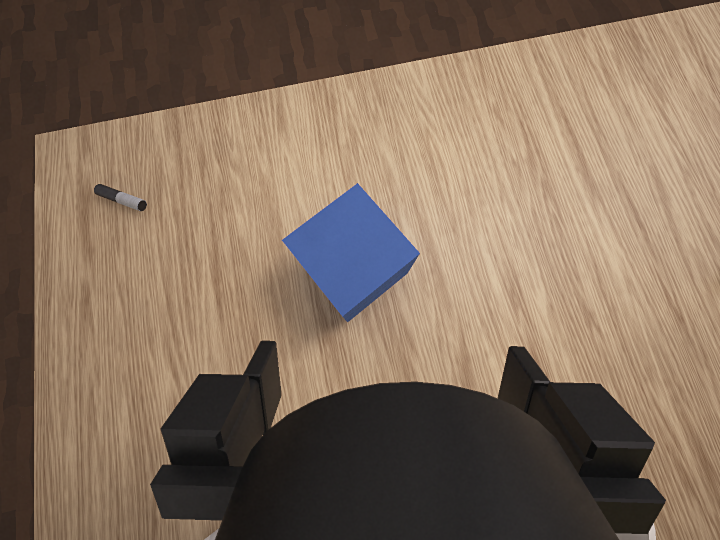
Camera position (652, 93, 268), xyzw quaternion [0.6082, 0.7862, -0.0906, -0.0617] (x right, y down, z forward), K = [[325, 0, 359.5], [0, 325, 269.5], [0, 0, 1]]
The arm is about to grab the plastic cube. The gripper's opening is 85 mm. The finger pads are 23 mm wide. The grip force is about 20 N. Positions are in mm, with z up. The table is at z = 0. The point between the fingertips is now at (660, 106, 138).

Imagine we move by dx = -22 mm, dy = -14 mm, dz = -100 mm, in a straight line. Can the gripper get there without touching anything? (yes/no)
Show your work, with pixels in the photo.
Path of the gripper's tip: (390, 371) to (366, 321)
Height above the table: 138 mm to 39 mm
Nothing is in the way.
Answer: yes

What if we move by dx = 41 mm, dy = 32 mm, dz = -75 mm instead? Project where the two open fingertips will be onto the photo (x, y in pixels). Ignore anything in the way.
(343, 444) and (491, 448)

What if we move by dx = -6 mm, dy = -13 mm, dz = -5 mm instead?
(257, 344) and (468, 349)

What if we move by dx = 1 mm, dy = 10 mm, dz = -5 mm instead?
(306, 377) and (522, 382)

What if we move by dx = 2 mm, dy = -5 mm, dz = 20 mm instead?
(247, 375) and (511, 381)

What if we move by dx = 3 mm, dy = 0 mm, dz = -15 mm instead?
(286, 373) and (485, 378)

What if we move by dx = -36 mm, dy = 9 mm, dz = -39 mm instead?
(336, 298) and (500, 301)

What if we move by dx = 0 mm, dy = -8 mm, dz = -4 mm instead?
(264, 363) and (478, 368)

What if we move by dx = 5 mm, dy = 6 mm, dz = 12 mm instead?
(284, 391) and (532, 397)
